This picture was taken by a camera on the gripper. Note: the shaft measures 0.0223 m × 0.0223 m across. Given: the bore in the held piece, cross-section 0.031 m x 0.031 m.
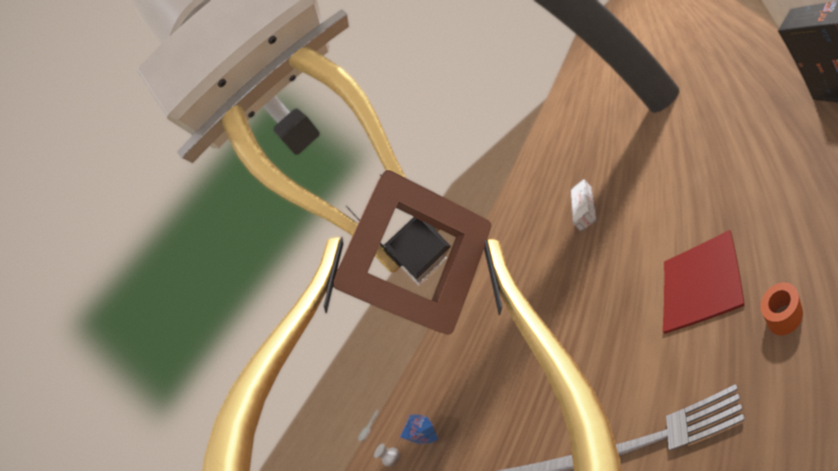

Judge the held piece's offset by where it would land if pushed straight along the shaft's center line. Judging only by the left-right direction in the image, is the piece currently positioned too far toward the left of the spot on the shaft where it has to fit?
Yes

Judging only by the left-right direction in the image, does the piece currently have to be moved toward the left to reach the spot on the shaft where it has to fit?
No

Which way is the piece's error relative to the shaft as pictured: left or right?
Left

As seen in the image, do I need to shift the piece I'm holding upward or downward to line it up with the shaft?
upward

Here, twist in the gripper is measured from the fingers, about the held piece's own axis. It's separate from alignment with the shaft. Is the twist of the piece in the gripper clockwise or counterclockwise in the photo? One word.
clockwise

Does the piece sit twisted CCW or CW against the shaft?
It sits twisted 24° CCW.

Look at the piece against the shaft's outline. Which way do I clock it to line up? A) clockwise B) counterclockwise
A

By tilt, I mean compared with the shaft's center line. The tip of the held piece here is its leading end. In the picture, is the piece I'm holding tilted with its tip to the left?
Yes

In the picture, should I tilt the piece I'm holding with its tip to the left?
No

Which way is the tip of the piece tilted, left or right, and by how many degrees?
Left, 18 degrees
